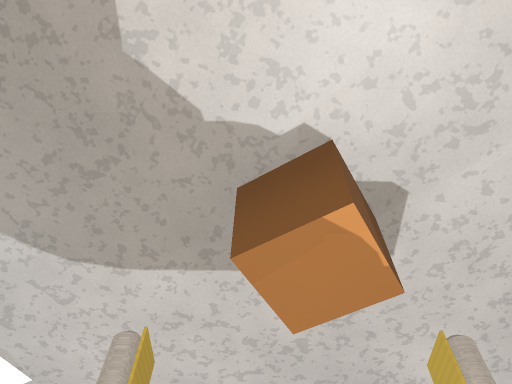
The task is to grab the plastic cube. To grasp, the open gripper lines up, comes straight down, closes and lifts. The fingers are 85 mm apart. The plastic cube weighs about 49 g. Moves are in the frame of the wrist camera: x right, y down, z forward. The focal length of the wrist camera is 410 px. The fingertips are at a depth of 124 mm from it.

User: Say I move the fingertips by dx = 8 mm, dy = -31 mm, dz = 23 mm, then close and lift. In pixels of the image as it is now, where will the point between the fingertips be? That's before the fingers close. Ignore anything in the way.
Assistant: (308, 235)

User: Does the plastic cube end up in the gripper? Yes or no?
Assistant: Yes
